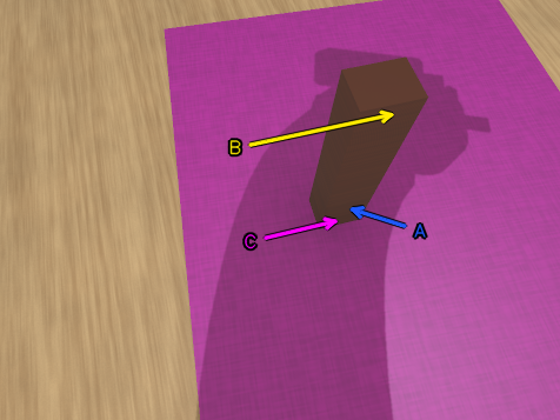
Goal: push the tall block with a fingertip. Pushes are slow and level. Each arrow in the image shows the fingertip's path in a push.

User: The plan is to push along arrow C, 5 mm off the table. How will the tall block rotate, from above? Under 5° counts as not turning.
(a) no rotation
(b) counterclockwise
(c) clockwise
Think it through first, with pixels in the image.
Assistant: The push goes from (265, 237) to (334, 221).
In the image, it goes mostly right.
The center of mass is at (352, 162). Projected to the push's height, it's at (334, 206).
The push's line passes below the center of mass.
Pushing right, below the center of mass, turns it counterclockwise.
Answer: b
